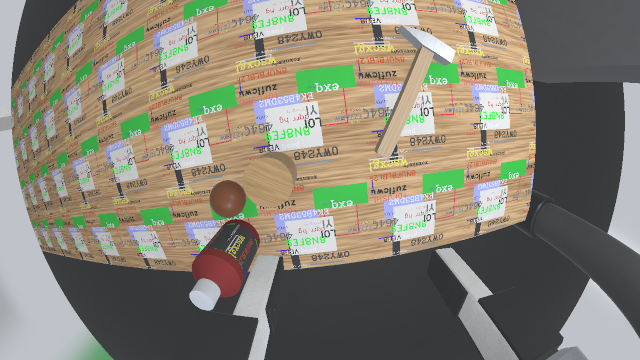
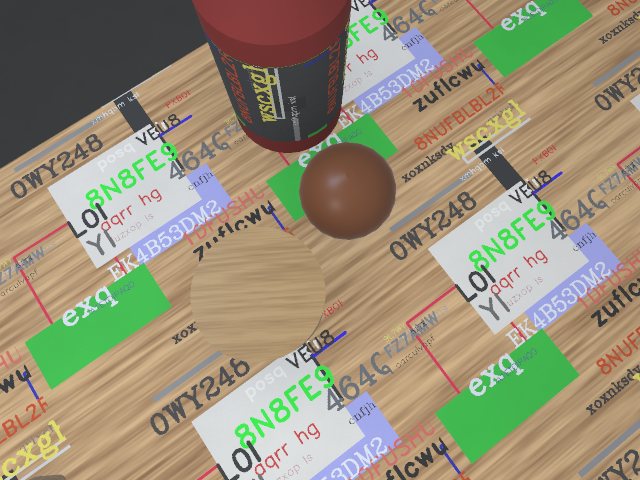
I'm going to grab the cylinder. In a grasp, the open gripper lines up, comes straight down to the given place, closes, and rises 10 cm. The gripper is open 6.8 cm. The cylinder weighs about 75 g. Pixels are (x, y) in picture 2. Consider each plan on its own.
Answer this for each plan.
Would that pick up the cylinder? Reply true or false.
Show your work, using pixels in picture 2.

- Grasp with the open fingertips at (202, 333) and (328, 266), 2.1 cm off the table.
Way in: clear.
The fingers overlap it by 2.7 cm from their tips.
Width at the pads: 5.6 cm
Once gripped, the pads press on it head-on.
Weight: about 75 g
Center of mass: (265, 297), 0.1 cm horizontally from the middle of where it's gripped
The pads can hold that.
Answer: true

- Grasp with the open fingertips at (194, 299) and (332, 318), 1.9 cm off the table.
Way in: clear.
The fingers overlap it by 2.9 cm from their tips.
Width at the pads: 5.6 cm
Once gripped, the pads press on it head-on.
Weight: about 75 g
Center of mass: (265, 297), 0.6 cm horizontally from the middle of where it's gripped
The pads can hold that.
Answer: true

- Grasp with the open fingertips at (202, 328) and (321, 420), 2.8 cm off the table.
Way in: a finger hits the cylinder at (197, 313).
Answer: false

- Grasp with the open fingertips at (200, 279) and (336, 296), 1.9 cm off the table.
Way in: clear.
The fingers overlap it by 2.9 cm from their tips.
Width at the pads: 5.6 cm
Once gripped, the pads press on it head-on.
Weight: about 75 g
Center of mass: (265, 297), 0.5 cm horizontally from the middle of where it's gripped
The pads can hold that.
Answer: true

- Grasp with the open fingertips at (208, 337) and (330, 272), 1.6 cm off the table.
Way in: clear.
The fingers overlap it by 3.3 cm from their tips.
Width at the pads: 5.6 cm
Once gripped, the pads press on it head-on.
Weight: about 75 g
Center of mass: (265, 297), 0.3 cm horizontally from the middle of where it's gripped
The pads can hold that.
Answer: true

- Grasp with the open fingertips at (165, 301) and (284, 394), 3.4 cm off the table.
Way in: clear.
The fingers overlap it by 1.4 cm from their tips.
They meet a corner or a slope.
That's too steep for friction to hold.
Answer: false
